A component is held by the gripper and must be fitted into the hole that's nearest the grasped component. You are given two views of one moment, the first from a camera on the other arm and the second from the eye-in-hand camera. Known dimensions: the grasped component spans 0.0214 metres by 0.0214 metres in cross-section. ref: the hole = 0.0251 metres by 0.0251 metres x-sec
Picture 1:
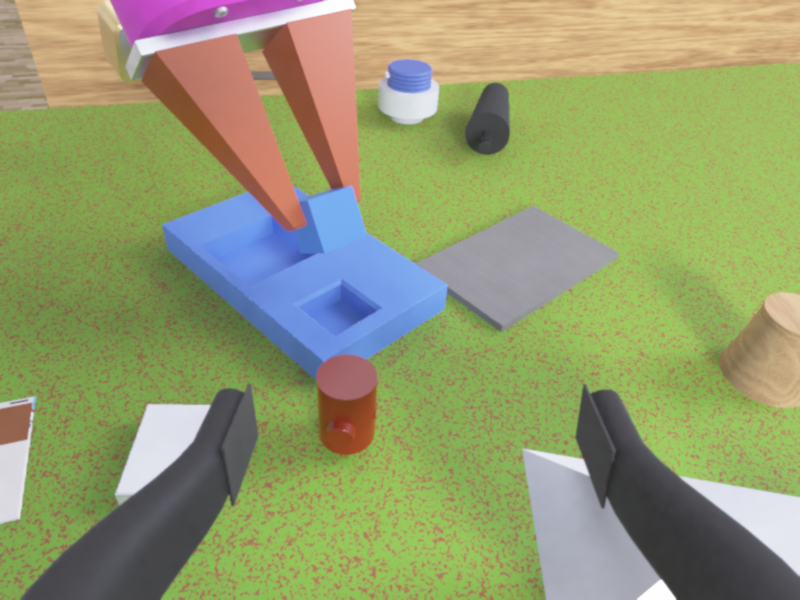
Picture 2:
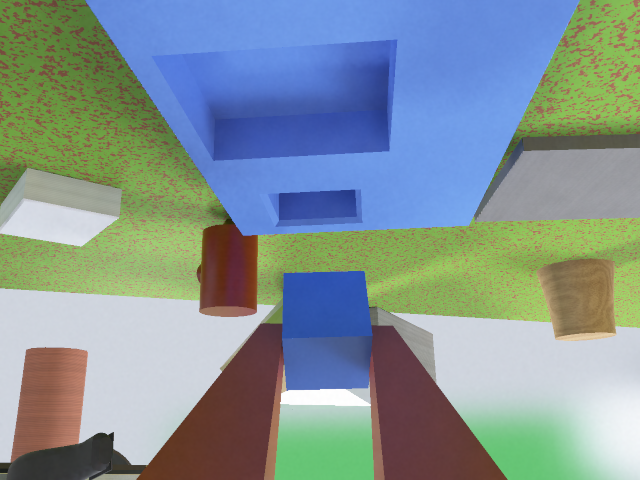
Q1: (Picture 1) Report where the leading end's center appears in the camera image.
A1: (333, 245)
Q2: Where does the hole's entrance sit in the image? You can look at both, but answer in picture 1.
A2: (337, 306)
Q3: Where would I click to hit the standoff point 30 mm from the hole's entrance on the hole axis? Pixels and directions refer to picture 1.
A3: (337, 251)
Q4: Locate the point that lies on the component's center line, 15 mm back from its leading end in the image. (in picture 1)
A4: (322, 211)
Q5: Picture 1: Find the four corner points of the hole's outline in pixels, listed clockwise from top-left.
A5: (298, 304), (340, 281), (377, 307), (334, 333)
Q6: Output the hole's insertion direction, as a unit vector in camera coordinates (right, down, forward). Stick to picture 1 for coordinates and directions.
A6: [-0.06, 0.76, 0.64]
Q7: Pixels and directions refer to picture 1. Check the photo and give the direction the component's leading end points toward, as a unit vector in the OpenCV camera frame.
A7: [0.27, 0.93, 0.26]
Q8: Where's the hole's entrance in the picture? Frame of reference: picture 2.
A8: (314, 209)
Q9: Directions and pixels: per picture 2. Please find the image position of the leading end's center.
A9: (324, 299)
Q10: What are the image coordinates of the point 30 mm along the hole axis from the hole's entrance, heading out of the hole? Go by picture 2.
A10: (316, 308)
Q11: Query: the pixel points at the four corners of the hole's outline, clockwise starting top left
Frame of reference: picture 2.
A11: (266, 196), (355, 191), (357, 221), (279, 225)
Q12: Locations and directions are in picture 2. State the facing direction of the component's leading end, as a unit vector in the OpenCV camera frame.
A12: [-0.03, -0.66, 0.75]
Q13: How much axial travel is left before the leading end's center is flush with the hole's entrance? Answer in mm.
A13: 28.8 mm
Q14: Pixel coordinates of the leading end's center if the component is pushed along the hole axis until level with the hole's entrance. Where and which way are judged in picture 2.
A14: (322, 202)
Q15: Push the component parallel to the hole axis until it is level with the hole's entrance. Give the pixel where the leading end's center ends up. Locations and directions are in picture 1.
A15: (334, 297)
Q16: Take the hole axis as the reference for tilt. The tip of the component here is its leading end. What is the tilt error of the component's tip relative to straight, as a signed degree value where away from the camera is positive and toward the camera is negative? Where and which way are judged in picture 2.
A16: +31°
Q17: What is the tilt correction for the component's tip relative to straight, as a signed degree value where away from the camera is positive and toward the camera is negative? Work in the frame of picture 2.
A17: -31°
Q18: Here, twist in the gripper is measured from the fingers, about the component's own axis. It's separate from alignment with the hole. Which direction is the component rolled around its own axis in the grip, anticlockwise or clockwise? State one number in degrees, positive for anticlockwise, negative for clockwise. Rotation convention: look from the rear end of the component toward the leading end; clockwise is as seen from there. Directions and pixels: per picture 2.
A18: 1
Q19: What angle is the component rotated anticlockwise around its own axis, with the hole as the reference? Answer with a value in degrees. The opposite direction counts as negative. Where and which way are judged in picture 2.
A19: -5
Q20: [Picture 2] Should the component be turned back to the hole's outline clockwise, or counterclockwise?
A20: counterclockwise
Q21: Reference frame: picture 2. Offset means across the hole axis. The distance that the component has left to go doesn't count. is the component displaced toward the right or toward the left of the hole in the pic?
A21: toward the right
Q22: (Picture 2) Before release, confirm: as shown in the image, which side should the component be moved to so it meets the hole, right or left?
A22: Left
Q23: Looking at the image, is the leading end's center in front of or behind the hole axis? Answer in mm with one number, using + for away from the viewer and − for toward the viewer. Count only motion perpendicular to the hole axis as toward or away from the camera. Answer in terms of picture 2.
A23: -6.0
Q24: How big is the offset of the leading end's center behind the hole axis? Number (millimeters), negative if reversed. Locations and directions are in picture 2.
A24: -6.0
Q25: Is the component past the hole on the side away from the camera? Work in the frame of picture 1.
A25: Yes
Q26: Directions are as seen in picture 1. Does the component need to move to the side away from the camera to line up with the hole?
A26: No
